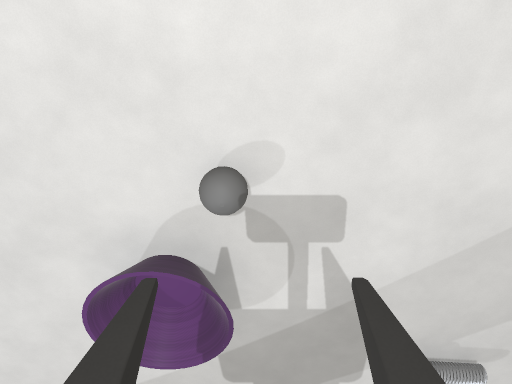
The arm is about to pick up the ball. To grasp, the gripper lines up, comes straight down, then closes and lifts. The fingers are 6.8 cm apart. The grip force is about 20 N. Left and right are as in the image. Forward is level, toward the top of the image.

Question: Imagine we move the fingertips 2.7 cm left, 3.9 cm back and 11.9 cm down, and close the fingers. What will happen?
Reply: It's held firmly, and lifts cleanly.

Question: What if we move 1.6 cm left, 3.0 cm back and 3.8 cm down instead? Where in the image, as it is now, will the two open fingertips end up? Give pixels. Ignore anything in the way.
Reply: [148, 266] and [292, 266]

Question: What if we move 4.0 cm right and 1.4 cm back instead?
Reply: [270, 307] and [454, 307]

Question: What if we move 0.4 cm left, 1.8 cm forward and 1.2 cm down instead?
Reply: [145, 220] and [338, 220]

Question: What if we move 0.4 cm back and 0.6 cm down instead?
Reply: [162, 276] and [347, 276]
